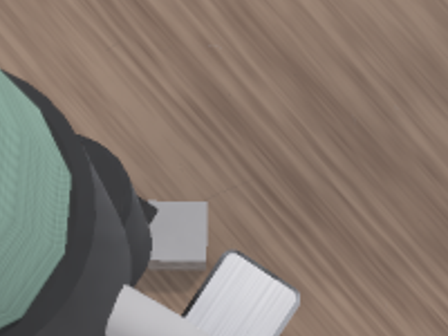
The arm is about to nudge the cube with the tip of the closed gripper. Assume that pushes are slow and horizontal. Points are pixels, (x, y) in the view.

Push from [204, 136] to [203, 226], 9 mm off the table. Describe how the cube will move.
It slides, and turns clockwise by about 25° (seen from above).
